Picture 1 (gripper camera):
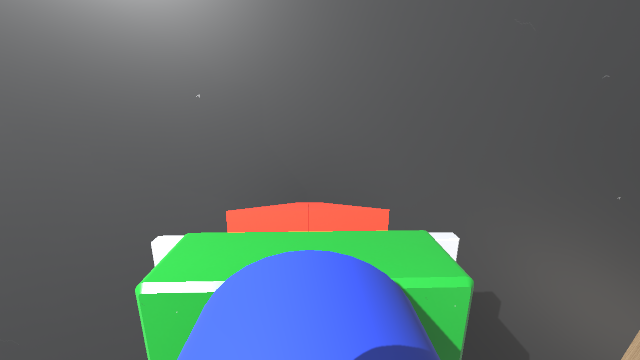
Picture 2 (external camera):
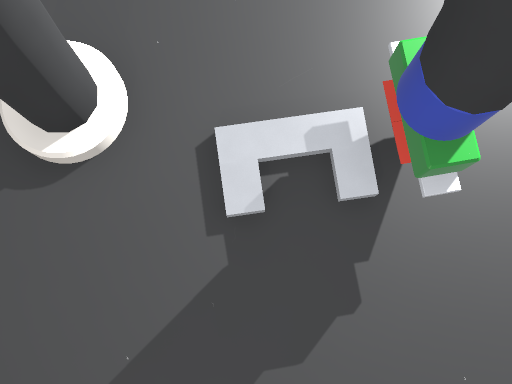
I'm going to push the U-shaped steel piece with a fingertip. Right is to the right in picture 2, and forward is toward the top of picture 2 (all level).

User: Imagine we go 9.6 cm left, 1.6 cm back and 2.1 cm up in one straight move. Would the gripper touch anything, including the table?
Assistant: Yes.
